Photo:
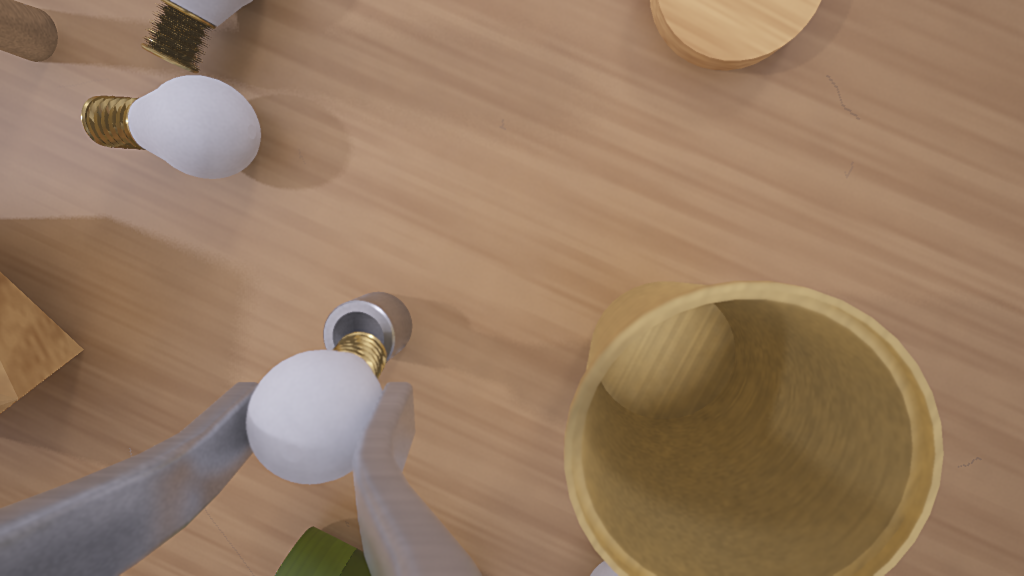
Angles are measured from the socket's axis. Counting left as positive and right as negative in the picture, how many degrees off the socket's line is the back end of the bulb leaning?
-5°

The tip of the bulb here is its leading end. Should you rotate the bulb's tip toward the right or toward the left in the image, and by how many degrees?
Toward the right, 5°

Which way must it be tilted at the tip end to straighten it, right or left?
right

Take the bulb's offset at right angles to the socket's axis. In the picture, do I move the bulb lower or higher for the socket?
Move it higher in the picture.

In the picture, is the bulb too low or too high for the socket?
It's too low in the picture.

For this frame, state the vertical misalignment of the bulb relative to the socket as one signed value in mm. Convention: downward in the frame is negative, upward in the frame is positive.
-3 mm

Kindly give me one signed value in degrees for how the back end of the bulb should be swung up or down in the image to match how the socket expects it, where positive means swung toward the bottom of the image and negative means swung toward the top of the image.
-8°

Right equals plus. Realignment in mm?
-2 mm
